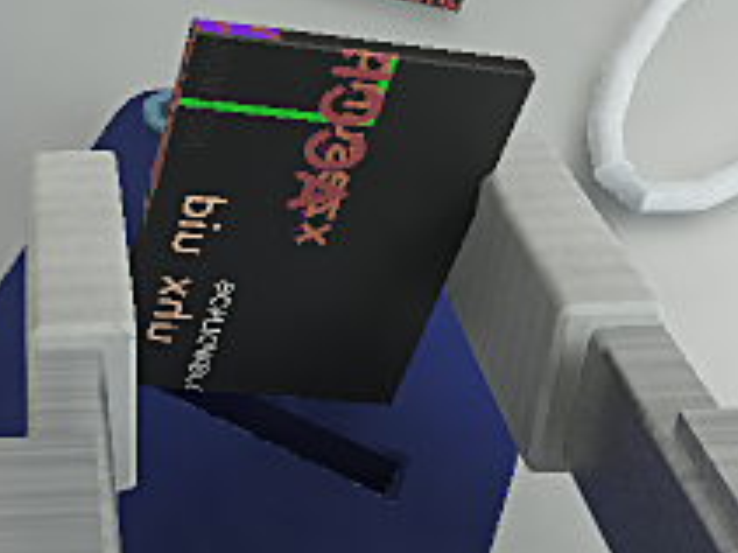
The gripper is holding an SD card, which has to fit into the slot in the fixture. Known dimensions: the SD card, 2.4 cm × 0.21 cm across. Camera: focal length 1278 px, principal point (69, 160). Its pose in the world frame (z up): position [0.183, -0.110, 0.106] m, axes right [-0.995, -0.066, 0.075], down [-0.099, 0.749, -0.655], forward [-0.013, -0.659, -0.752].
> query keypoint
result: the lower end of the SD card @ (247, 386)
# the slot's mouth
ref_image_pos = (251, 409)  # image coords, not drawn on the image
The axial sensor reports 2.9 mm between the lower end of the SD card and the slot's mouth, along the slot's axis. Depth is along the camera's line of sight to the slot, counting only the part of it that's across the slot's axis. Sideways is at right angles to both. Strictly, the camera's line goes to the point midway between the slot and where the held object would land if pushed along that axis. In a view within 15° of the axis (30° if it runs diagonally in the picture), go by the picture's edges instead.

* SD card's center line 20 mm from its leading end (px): (316, 188)
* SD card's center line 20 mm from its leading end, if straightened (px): (299, 236)
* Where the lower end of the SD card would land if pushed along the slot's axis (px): (240, 405)
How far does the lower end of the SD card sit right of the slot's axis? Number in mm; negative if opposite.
-0.9
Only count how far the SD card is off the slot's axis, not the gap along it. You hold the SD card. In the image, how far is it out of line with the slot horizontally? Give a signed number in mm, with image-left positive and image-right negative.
+0.9 mm
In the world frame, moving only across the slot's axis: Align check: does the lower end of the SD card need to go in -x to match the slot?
Yes
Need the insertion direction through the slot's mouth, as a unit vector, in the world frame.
[0.00, 0.00, -1.00]
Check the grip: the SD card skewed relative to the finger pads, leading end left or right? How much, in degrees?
12° left
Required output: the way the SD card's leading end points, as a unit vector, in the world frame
[0.09, 0.26, -0.96]
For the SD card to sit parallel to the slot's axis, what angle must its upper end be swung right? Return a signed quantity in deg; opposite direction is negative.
0
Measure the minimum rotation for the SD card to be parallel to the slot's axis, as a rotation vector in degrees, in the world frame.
[-15, 5, 0]
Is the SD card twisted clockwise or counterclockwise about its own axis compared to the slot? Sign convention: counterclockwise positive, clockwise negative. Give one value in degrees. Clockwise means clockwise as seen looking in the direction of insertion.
+29
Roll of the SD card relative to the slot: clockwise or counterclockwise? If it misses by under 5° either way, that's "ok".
Counterclockwise
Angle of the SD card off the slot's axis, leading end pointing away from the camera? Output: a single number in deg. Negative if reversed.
-16
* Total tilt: 16°
